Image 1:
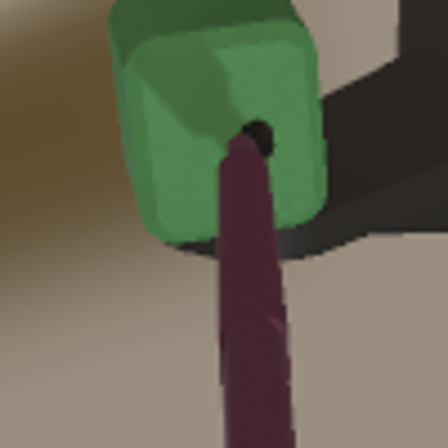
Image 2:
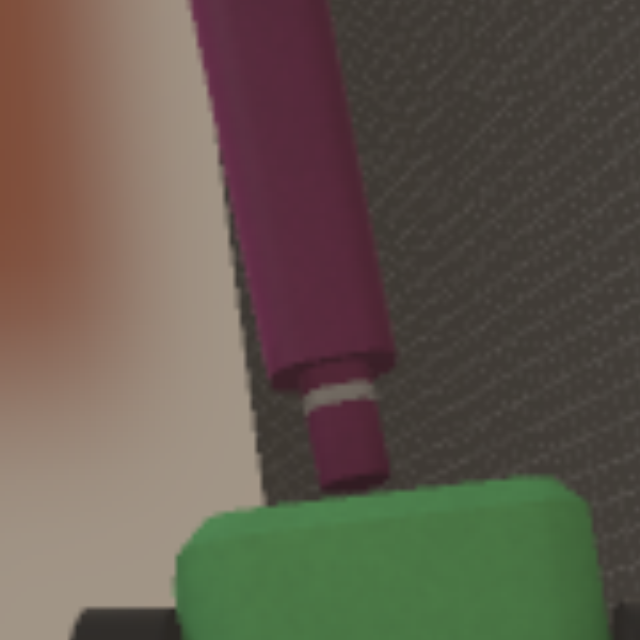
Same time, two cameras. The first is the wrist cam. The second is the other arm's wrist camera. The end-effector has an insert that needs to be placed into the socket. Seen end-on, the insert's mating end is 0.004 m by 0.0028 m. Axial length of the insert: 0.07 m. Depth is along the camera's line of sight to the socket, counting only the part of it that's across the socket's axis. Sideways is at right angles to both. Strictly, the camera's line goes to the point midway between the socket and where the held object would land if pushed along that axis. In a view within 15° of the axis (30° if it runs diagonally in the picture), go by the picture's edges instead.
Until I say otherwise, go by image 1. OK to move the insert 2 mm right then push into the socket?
Not yet. Swing the insert's back end 9° right, pivoting on its tip. Twist it 3° counterclockwise, as seen from its back end. Then make that move, and slide it straight in.

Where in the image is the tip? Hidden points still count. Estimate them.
(241,152)

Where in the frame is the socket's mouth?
(256,141)

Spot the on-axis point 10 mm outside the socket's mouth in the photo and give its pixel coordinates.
(276,185)

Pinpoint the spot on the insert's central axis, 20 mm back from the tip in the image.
(248,261)

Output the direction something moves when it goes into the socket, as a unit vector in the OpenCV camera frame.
[-0.16, -0.36, 0.92]

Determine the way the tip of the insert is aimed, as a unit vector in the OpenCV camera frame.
[-0.02, -0.42, 0.91]

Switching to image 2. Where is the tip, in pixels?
(356,483)

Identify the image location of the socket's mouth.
(364,512)

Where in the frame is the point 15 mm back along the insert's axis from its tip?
(306,237)

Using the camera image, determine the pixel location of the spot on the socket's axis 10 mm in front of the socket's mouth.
(340,331)

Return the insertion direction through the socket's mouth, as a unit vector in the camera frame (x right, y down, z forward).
[0.13, 0.94, -0.32]

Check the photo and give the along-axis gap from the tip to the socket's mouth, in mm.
2

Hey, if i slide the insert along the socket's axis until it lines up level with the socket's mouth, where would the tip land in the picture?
(360,518)

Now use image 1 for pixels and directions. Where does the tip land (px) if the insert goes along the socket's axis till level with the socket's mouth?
(238,144)
